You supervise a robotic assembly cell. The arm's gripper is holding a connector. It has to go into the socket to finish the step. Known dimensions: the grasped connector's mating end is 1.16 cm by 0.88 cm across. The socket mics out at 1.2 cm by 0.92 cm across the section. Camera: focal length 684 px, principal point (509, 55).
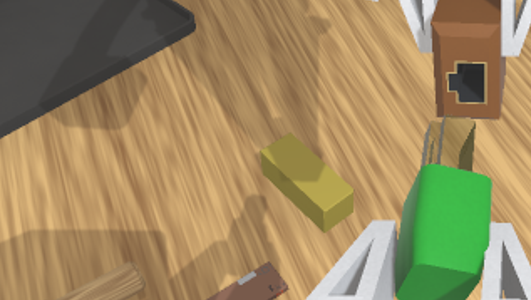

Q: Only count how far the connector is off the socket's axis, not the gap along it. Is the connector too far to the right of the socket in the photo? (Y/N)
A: N
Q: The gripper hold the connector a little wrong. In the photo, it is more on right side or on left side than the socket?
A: Left side
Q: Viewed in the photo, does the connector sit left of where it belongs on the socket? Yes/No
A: Yes
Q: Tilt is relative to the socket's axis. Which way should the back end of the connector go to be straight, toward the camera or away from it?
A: Toward the camera, by 13°.
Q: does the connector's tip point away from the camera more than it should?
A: no
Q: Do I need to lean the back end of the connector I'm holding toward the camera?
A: Yes.
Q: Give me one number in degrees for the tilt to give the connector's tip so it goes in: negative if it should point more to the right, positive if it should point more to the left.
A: -5°
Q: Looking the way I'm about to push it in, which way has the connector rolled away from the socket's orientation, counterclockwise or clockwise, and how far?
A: Clockwise, 20°.
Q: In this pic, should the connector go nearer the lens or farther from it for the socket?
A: Farther
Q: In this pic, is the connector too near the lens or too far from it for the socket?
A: Too near
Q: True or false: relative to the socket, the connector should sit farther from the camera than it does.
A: True
